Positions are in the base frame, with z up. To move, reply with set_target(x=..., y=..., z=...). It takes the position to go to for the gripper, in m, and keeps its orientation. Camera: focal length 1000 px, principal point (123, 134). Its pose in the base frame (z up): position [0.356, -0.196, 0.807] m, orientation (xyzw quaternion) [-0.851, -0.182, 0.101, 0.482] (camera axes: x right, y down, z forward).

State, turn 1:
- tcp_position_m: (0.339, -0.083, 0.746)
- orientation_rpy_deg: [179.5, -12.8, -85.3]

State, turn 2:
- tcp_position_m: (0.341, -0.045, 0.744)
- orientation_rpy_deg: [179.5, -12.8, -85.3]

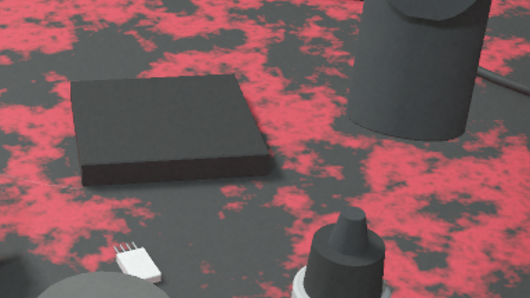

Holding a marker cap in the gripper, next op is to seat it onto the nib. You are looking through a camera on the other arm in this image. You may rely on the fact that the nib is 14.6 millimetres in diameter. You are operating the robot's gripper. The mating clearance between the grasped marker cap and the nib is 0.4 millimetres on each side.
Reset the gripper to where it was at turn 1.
set_target(x=0.339, y=-0.083, z=0.746)
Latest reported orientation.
[179.5, -12.8, -85.3]
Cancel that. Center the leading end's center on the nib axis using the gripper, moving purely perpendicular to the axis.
set_target(x=0.334, y=-0.039, z=0.744)
